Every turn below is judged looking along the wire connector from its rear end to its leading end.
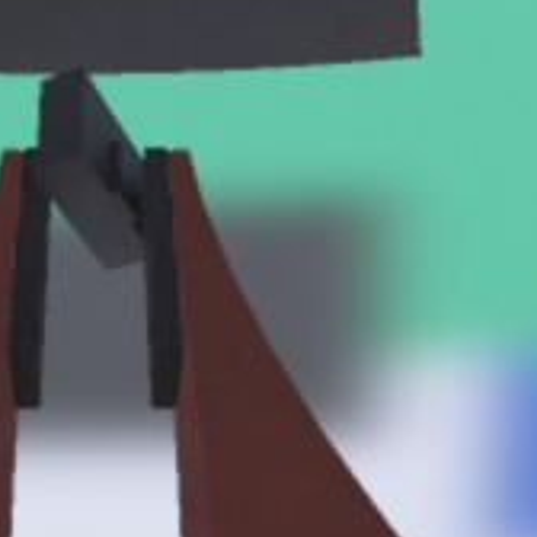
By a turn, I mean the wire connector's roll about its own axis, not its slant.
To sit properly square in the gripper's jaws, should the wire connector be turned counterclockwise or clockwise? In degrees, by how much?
24.3° clockwise
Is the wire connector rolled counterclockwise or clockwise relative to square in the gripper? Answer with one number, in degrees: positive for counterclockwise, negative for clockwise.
+24.3
